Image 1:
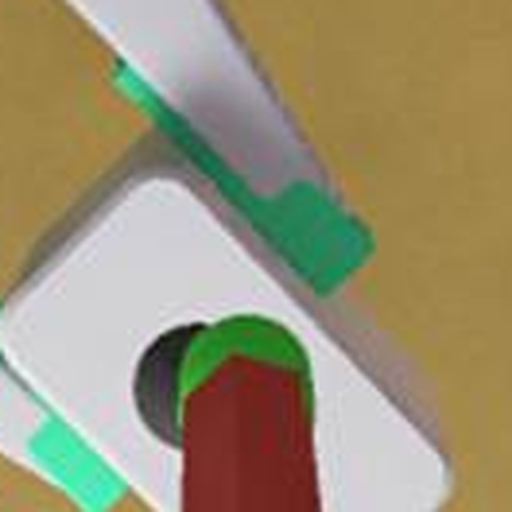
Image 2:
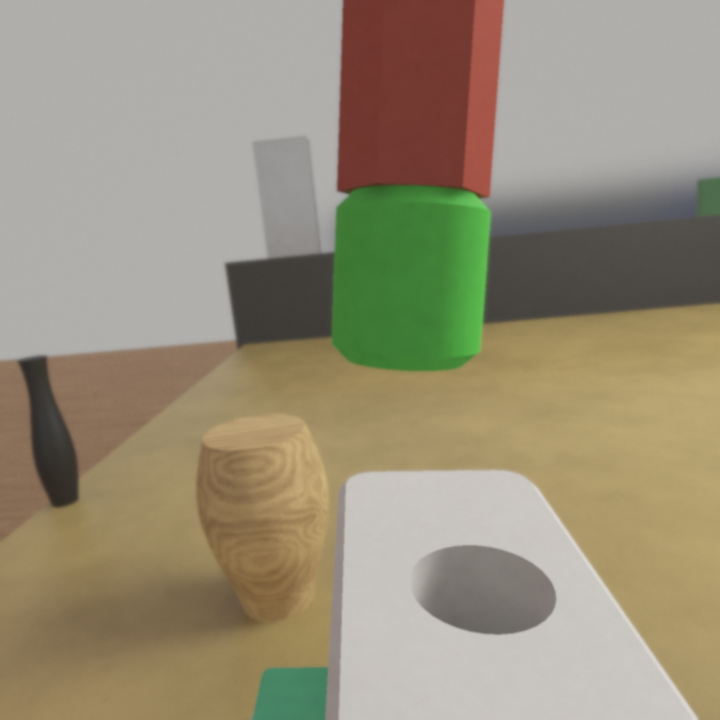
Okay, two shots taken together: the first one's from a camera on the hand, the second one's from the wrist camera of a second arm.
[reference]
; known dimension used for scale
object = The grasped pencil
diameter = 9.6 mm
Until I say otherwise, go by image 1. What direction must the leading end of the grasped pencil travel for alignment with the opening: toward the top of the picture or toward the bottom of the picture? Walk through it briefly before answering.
Leading end at (246, 374), opening at (198, 388)
Gap along the axis ≈ 17.1 mm
Pushed straight in, it lands at (246, 332)
Its miss has a component of 55.6 px toward the top of the picture
Scale that way ≈ 12.63 px/mm
Offset = 55.6 / 12.63 = 4.4 mm
Answer: down
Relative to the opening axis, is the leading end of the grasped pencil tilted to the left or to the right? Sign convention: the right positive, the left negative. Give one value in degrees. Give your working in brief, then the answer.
Leading end at (246, 374)
30 mm back along its center line: (253, 506)
If it were straight, that would be at (245, 465)
The difference has a component of 7.0 px to the right
At about 15.73 px/mm, that's 7.0 / 15.73 = 0.4 mm
Its tail end leans asin(0.4 / 30) = 1° that way, so its leading end points to the left
Answer: -1
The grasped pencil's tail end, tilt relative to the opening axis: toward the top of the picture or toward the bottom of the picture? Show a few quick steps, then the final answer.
Leading end at (246, 374)
30 mm back along its center line: (253, 506)
If it were straight, that would be at (245, 465)
The difference has a component of 41.7 px toward the bottom of the picture
At about 15.45 px/mm, that's 41.7 / 15.45 = 2.7 mm
Its tail end leans asin(2.7 / 30) = 5° that way, so its leading end points toward the top of the picture
Answer: down
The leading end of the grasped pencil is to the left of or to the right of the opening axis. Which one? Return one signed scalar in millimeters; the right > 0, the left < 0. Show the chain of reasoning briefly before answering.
Leading end at (246, 374), opening at (198, 388)
Gap along the axis ≈ 17.1 mm
Pushed straight in, it lands at (246, 332)
Its miss has a component of 48.8 px to the right
Scale that way ≈ 12.65 px/mm
Offset = 48.8 / 12.65 = 3.9 mm
Answer: 3.9
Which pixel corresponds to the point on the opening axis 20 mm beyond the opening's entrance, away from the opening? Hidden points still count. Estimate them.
(193, 442)
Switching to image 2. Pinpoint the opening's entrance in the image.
(481, 584)
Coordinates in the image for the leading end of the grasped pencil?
(404, 360)
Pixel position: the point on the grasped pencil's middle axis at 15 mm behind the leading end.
(417, 119)
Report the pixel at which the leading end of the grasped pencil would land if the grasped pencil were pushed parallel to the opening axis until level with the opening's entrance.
(402, 590)
